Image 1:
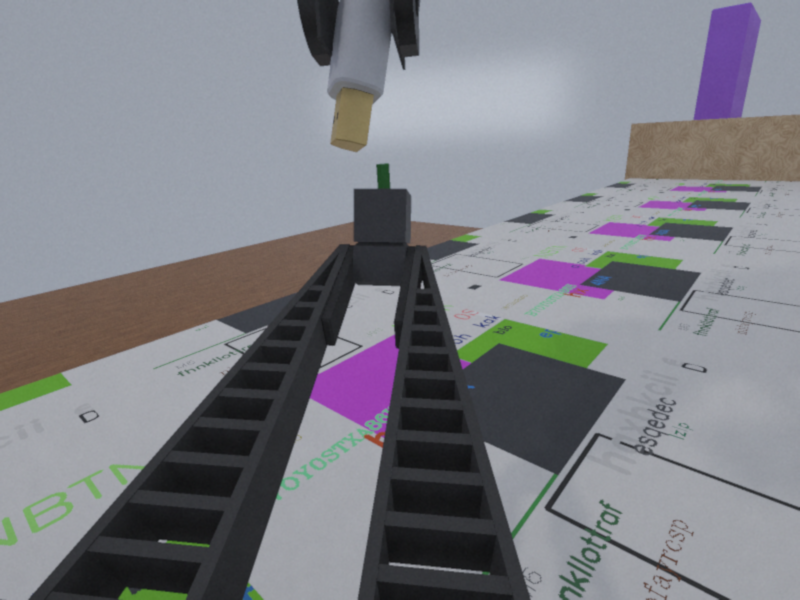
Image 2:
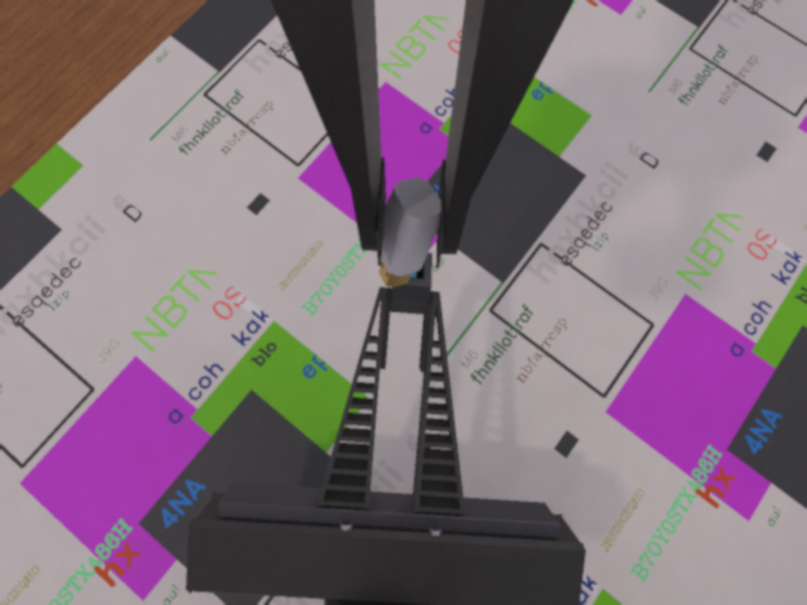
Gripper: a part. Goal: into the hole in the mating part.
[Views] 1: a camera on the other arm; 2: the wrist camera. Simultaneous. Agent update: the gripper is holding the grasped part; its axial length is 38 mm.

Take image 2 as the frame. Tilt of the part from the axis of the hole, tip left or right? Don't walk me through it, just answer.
left
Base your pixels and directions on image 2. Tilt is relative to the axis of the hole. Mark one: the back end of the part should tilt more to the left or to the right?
left
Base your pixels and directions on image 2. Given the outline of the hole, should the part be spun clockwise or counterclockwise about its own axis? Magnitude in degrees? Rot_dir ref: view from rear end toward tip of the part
clockwise, 28 degrees
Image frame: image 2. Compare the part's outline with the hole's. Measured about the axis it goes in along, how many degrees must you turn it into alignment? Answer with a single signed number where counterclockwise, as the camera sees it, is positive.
-28 degrees
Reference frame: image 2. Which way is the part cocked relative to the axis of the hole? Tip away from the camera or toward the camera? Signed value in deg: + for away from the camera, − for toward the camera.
-4
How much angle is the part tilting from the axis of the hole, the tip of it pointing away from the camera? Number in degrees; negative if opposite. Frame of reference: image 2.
-4
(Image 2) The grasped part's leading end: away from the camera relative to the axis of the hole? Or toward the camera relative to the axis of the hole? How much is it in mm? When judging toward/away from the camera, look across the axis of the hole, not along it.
toward, 10.1 mm
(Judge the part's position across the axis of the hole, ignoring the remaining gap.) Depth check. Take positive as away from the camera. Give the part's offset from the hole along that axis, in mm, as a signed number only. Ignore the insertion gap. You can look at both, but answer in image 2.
-10.1
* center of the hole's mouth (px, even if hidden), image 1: [384, 192]
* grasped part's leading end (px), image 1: [347, 146]
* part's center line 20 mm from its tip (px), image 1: [358, 60]
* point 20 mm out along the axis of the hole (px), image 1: [385, 112]
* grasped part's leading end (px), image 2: [392, 276]
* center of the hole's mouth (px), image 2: [413, 268]
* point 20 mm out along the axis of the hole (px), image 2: [419, 235]
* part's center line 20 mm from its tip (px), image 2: [404, 239]
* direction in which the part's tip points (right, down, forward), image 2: [-0.19, 0.49, 0.85]
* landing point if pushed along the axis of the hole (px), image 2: [390, 290]
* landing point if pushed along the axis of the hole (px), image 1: [347, 187]
